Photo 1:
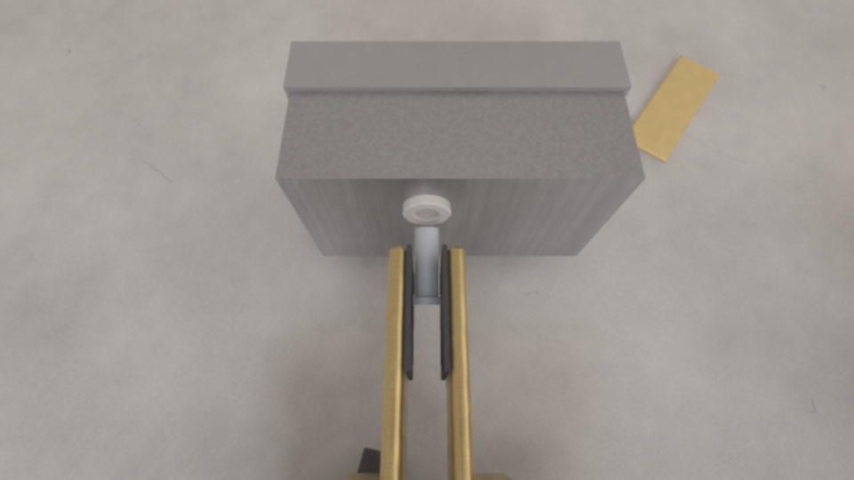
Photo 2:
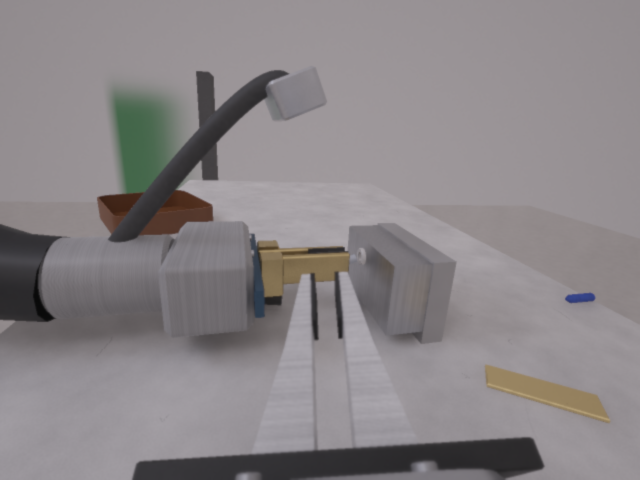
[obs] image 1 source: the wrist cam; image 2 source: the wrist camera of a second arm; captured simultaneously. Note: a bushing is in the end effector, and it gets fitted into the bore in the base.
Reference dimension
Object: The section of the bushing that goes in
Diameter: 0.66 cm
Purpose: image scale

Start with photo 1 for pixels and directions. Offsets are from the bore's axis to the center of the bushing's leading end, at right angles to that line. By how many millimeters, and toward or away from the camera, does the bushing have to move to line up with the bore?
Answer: 1.2 mm toward the camera.

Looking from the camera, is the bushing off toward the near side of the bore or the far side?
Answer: Far side

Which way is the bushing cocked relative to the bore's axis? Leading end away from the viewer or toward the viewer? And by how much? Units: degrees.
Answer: toward, 17°

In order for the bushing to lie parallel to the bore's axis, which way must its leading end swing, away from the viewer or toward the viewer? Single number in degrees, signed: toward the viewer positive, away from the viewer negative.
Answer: -17

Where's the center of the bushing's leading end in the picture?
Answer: (426, 228)

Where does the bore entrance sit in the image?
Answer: (426, 215)

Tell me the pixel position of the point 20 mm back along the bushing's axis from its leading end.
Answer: (427, 300)

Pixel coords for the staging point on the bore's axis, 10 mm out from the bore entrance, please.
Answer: (426, 247)

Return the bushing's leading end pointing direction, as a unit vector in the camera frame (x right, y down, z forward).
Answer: [0.00, -0.99, 0.11]

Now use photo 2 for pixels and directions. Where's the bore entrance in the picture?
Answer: (359, 256)

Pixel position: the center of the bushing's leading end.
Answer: (355, 258)

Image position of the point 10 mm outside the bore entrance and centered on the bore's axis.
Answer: (348, 257)

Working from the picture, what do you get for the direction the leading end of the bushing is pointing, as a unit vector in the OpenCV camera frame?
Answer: [0.94, -0.31, 0.15]

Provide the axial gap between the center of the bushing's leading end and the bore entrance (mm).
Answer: 3.7 mm

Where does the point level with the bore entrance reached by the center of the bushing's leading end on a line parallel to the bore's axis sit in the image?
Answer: (359, 257)

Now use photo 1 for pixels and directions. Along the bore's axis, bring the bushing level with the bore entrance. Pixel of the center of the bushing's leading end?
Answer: (426, 217)
